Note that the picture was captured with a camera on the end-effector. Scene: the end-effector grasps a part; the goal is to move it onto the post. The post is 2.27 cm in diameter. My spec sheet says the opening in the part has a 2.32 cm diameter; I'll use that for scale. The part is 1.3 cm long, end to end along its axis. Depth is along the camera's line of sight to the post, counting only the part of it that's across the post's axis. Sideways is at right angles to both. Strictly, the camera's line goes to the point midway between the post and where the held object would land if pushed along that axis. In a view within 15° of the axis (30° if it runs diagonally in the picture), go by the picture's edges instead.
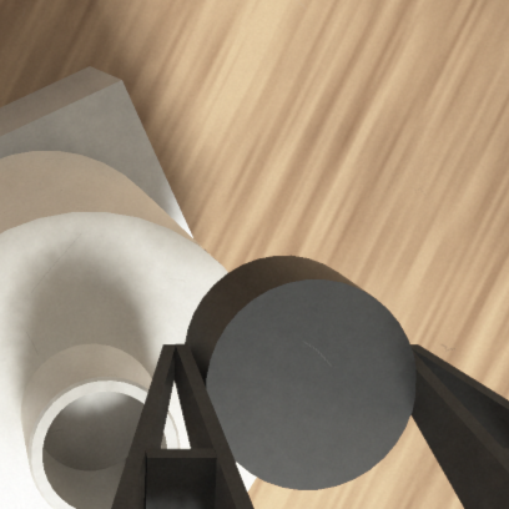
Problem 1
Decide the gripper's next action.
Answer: Move the part 28.8 mm left and 3.6 mm farther from the camera. Then guide it straight on.
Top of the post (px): (104, 453)
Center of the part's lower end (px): (280, 351)
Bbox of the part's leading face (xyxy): [183, 255, 375, 447]
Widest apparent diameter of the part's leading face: 197 px
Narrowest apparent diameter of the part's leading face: 188 px
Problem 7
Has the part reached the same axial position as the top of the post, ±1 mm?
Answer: No
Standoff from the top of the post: 10.3 mm
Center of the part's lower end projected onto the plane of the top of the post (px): (258, 328)
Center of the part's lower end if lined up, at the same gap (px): (116, 485)
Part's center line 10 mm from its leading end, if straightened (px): (305, 377)
